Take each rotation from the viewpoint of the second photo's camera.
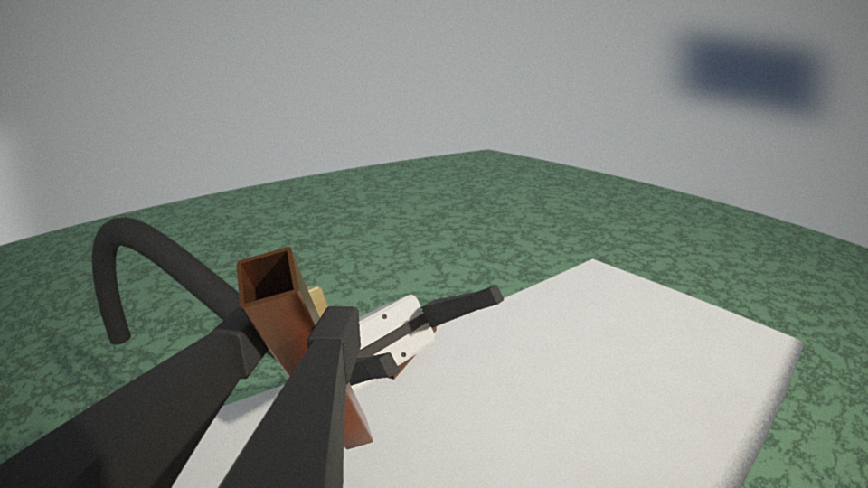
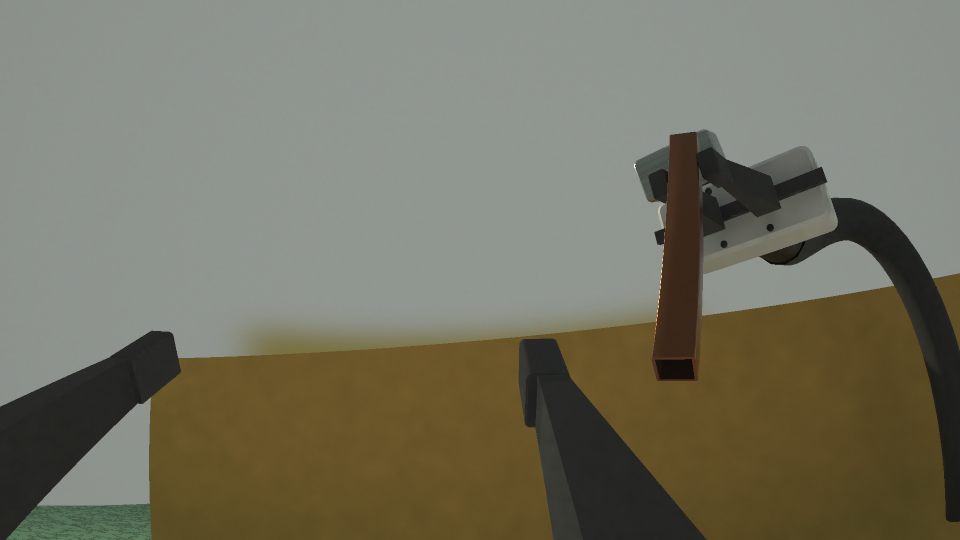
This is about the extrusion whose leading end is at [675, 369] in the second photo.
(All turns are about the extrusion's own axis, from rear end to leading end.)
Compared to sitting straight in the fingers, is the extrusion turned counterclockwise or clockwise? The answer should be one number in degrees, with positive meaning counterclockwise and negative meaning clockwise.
-19.6

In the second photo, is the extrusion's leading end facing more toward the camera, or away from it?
toward
